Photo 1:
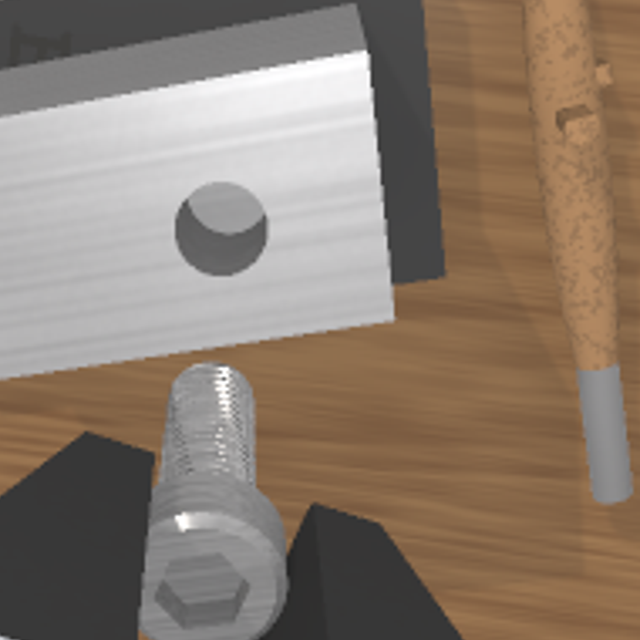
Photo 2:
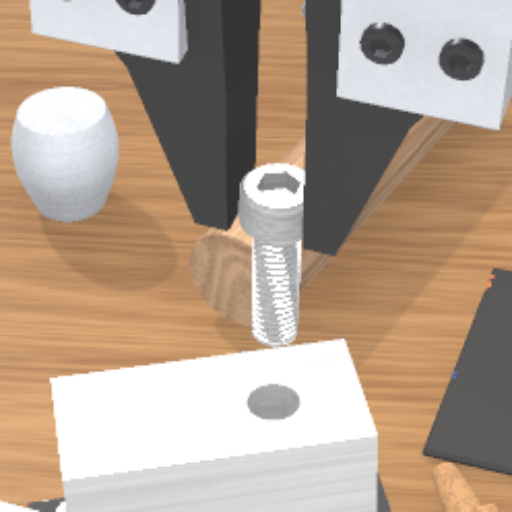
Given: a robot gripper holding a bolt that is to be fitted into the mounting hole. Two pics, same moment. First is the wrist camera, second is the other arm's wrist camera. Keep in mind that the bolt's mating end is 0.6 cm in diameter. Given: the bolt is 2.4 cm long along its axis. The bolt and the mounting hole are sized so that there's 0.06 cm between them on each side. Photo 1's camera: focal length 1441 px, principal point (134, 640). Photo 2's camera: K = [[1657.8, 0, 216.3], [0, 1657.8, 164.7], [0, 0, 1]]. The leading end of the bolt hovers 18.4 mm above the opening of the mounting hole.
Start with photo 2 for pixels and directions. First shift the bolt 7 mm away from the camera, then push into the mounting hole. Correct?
Not yet. Tilt the bolt's tail end 2° left and 5° away from the camera, pivoting on its tip. Then make that move, and guide it straight in.

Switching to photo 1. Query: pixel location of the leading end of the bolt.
(210, 400)

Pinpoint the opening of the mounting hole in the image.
(221, 230)

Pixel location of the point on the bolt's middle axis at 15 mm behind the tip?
(206, 509)

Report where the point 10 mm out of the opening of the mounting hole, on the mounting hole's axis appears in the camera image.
(213, 265)

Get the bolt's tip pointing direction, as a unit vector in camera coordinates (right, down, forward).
[0.06, -0.57, 0.82]

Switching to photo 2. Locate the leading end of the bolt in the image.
(274, 331)

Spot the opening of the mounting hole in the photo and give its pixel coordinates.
(273, 402)

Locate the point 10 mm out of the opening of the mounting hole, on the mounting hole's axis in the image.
(272, 346)

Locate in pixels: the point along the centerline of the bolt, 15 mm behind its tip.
(277, 242)

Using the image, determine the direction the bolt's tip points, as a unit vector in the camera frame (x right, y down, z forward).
[0.00, 0.77, 0.64]

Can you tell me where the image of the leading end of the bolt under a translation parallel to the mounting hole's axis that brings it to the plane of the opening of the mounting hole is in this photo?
(276, 437)

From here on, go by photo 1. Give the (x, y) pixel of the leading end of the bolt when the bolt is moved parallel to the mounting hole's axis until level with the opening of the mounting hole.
(224, 318)

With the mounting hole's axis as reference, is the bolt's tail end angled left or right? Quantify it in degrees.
3° right

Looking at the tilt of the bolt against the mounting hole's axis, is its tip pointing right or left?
left
